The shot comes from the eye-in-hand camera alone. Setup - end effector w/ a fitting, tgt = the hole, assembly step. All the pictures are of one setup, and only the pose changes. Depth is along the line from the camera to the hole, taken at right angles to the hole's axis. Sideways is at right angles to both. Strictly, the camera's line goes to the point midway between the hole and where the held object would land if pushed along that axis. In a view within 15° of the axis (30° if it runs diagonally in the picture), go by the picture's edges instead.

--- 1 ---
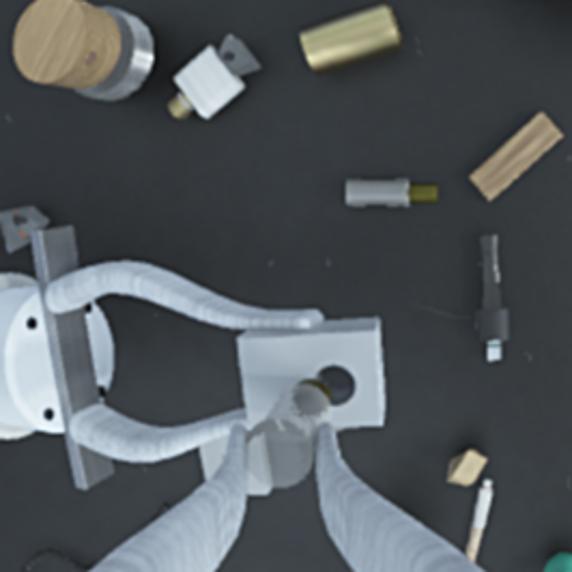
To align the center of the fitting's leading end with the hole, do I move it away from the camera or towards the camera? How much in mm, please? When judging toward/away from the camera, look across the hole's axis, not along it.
4.9 mm towards
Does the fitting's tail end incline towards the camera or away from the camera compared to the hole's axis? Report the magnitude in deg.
5.1° towards
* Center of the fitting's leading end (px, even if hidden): (311, 397)
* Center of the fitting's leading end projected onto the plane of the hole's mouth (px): (312, 395)
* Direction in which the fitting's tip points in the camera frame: [0.22, -0.10, 0.97]

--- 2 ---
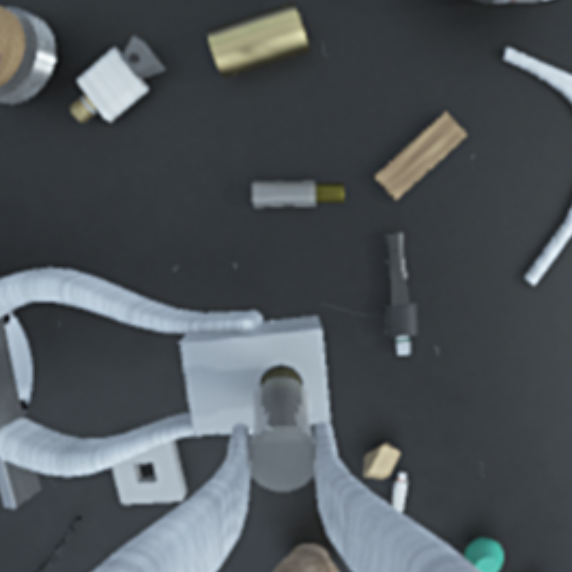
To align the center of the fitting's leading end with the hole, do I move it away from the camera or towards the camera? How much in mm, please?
0.0 mm
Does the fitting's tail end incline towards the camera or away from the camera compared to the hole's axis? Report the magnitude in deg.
0.0°
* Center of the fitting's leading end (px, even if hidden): (281, 386)
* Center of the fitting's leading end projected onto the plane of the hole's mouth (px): (281, 385)
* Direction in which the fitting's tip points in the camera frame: [0.03, -0.19, 0.98]

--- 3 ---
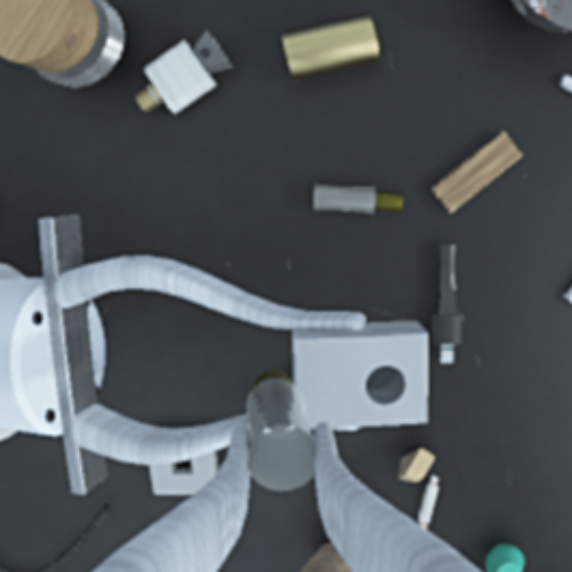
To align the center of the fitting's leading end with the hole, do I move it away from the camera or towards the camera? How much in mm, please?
9.8 mm away
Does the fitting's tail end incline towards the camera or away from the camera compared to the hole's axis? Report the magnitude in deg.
0.2° towards
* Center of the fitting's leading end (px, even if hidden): (273, 388)
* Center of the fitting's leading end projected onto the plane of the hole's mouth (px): (273, 380)
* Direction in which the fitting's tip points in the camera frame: [-0.01, -0.17, 0.98]

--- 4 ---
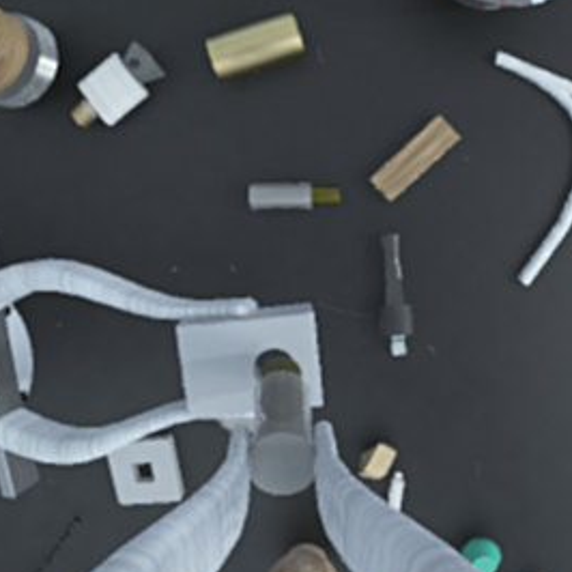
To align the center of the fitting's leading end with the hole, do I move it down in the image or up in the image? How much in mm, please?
0.0 mm
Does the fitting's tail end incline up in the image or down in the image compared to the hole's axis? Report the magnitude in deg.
6.6° down
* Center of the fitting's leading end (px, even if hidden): (281, 374)
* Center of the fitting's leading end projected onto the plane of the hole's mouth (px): (281, 368)
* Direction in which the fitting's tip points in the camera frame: [0.03, -0.28, 0.96]

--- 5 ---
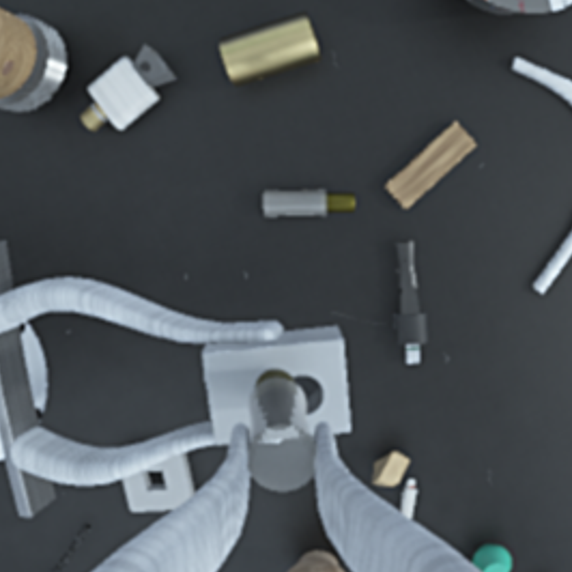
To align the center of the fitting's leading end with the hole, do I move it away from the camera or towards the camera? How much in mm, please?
2.9 mm away
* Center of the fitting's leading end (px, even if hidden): (275, 387)
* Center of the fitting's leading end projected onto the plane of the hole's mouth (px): (275, 386)
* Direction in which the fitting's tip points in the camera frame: [0.00, -0.18, 0.98]

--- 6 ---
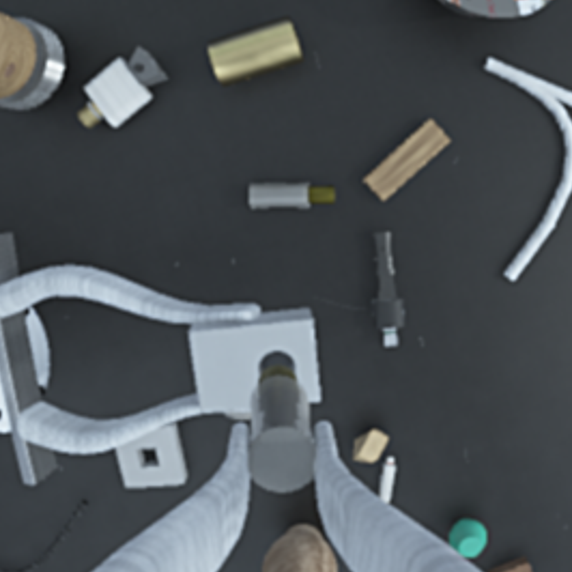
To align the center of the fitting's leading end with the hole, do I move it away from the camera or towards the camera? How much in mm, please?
3.3 mm away
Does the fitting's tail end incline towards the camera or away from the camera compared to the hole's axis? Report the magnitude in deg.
0.6° away
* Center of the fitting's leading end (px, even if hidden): (277, 383)
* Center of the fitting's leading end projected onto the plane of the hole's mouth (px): (277, 358)
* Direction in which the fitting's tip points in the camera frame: [0.01, -0.21, 0.98]

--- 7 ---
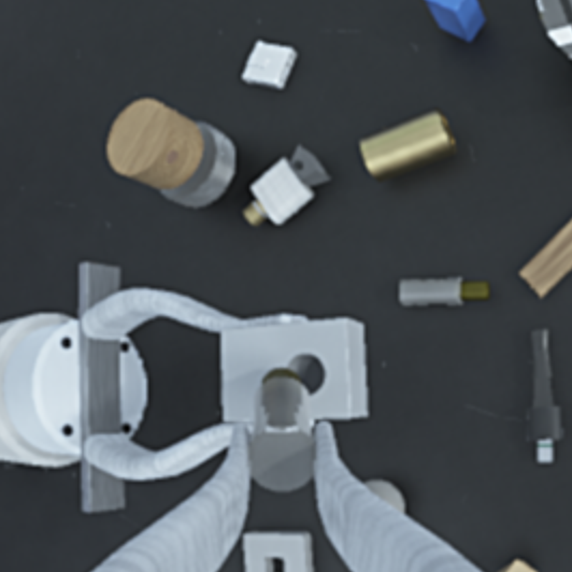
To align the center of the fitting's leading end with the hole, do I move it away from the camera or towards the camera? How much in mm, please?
5.1 mm towards
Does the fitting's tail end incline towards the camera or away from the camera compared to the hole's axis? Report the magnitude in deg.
24.2° towards
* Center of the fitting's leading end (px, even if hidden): (281, 386)
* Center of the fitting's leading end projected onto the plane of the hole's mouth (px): (286, 386)
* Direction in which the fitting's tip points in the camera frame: [0.03, -0.19, 0.98]
